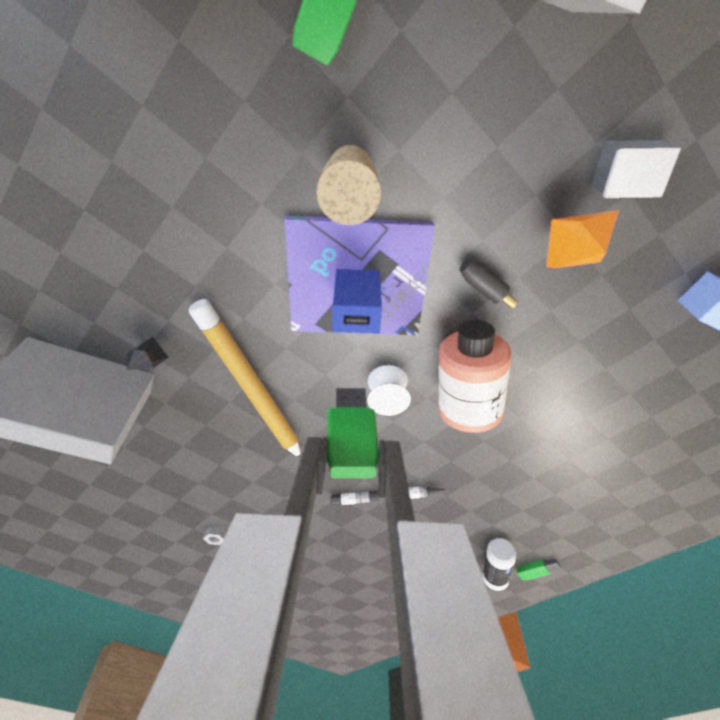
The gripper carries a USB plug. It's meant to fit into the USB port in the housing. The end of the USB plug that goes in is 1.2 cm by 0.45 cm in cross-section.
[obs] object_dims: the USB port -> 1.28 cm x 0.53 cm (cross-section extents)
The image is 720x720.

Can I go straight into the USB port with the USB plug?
No. Swing the USB plug's tail end 2.7° left and 2.7° toward the camera, pivoting on its tip. Shift the USB plug 0.2 cm right and 0.6 cm toward the camera. Then slide it straight in.
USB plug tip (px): (350, 391)
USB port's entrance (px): (356, 320)
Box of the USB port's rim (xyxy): [343, 314, 370, 325]
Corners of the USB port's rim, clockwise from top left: (343, 314), (370, 315), (369, 325), (343, 324)
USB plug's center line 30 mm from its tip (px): (352, 451)
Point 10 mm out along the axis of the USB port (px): (356, 332)
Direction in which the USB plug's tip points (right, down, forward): [-0.04, -0.65, 0.76]
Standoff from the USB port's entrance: 4.3 cm
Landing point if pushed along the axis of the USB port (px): (352, 330)
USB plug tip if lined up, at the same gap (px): (355, 379)
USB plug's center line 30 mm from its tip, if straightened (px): (348, 448)
